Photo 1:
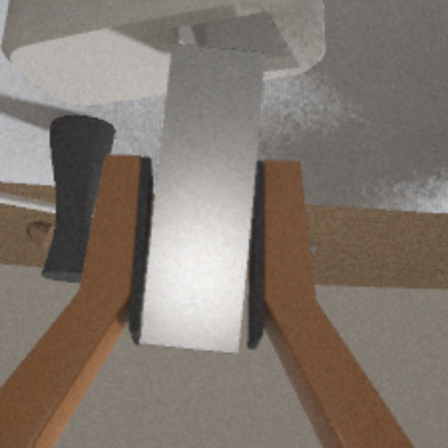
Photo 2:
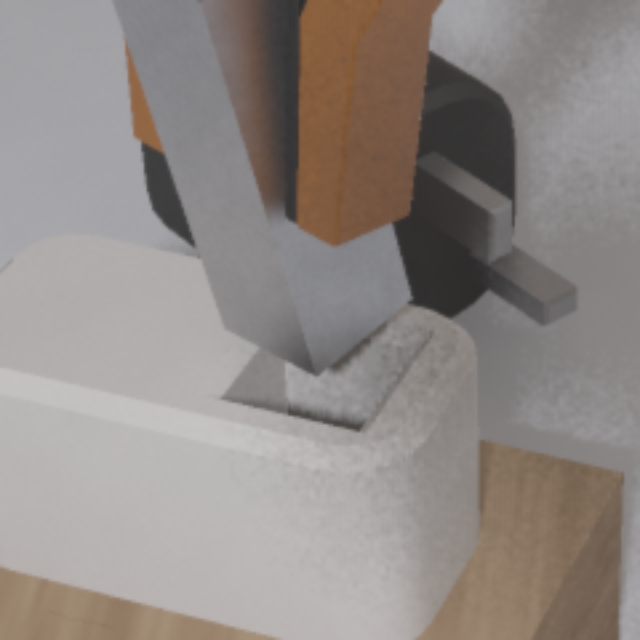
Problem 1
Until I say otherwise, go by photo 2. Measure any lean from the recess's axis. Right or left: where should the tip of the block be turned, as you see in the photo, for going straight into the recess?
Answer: left
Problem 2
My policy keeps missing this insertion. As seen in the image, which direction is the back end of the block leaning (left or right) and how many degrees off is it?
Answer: Left, 10.3 degrees
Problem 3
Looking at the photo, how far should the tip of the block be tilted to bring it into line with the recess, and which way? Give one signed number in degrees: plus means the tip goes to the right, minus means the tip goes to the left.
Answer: -10.3°
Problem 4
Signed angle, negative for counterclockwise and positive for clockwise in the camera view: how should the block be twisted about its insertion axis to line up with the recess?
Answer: -22.6°
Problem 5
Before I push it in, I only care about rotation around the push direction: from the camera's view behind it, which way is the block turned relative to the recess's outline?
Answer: Clockwise
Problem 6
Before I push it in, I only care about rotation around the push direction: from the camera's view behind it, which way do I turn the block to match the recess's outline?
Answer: Counterclockwise
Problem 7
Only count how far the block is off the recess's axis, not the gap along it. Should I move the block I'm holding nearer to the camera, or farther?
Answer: I should move it nearer.
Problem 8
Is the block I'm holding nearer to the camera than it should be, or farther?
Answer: It's farther than it should be.
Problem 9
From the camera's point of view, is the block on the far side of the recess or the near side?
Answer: The far side
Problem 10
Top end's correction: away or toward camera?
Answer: away
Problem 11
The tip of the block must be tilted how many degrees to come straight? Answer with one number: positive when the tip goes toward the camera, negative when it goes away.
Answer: +4.4°
